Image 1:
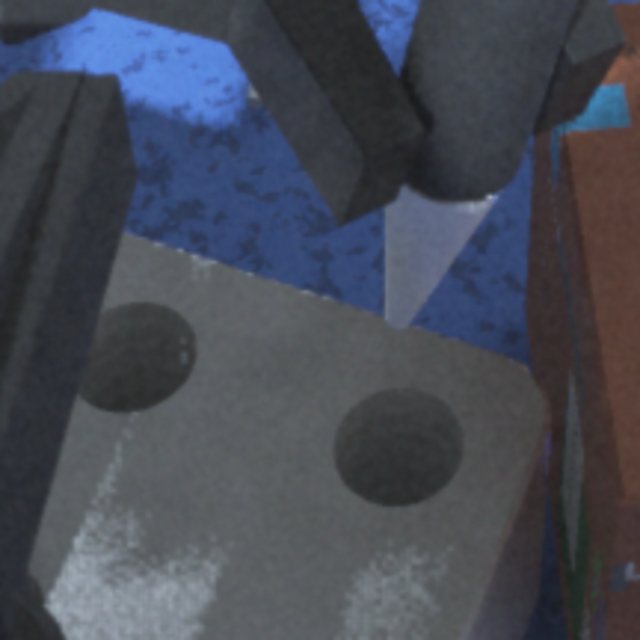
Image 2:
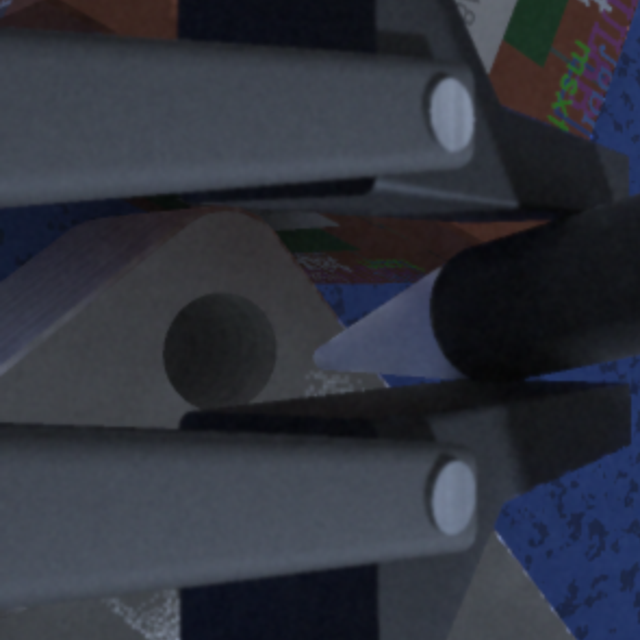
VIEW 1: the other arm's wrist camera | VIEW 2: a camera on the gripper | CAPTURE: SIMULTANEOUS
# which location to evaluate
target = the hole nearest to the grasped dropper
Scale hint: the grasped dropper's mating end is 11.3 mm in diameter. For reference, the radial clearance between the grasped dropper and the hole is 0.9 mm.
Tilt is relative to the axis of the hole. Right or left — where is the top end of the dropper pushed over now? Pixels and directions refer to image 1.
It is pushed over to the right.
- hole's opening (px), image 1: (398, 445)
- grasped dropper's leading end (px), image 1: (397, 319)
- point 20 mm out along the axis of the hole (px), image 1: (396, 328)
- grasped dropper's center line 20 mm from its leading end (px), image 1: (440, 183)
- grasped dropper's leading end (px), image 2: (323, 358)
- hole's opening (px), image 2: (221, 351)
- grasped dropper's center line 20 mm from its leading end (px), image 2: (451, 324)
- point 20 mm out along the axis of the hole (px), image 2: (312, 358)
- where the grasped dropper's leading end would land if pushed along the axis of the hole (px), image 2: (223, 351)
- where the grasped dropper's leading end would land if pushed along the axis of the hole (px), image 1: (400, 447)

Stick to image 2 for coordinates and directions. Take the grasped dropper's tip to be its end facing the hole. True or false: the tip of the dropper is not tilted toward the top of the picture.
True
